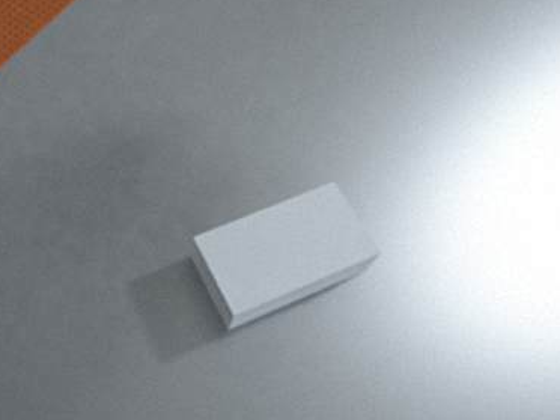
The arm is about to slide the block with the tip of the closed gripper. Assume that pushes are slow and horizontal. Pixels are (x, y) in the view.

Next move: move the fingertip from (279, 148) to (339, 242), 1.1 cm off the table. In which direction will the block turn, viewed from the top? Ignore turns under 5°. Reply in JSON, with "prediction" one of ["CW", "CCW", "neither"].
{"prediction": "CW"}
